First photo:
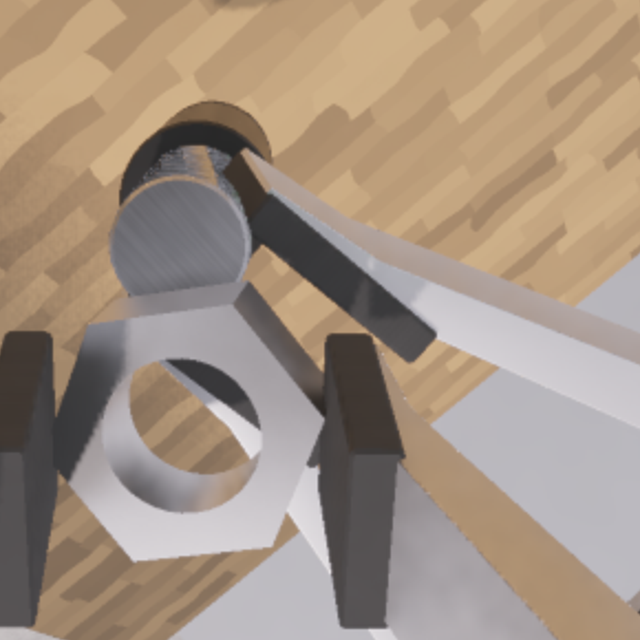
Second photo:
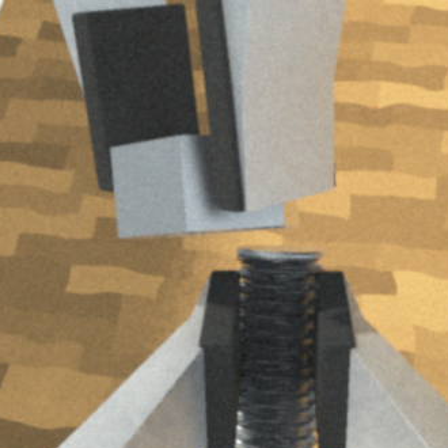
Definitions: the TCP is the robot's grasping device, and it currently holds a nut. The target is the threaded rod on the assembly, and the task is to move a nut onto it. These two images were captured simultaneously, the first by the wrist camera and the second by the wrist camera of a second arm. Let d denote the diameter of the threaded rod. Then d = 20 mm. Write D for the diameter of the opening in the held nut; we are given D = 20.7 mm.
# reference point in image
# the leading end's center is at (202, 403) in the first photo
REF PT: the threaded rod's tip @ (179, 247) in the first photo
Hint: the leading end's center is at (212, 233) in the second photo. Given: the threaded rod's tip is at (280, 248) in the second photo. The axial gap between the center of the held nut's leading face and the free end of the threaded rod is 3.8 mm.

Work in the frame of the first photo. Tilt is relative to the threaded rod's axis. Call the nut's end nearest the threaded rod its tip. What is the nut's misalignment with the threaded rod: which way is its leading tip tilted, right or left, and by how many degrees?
Right, 7 degrees
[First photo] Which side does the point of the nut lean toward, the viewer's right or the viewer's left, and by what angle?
The viewer's right, 7°
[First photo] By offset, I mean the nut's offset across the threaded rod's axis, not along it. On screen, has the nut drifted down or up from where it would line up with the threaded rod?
Down
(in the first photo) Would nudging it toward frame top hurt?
No
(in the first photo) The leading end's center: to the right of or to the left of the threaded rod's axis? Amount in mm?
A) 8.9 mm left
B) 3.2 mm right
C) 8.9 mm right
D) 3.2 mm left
B
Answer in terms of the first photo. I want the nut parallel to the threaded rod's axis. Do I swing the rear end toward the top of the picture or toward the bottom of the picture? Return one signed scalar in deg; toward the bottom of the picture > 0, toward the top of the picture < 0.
-2
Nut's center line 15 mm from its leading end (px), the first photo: (183, 432)
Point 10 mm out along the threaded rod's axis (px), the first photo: (175, 257)
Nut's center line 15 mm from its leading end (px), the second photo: (206, 155)
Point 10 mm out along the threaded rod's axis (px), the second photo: (282, 200)
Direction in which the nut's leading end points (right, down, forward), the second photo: [0.07, 0.99, 0.14]
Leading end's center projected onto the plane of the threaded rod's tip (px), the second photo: (211, 252)
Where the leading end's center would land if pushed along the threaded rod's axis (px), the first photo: (203, 397)
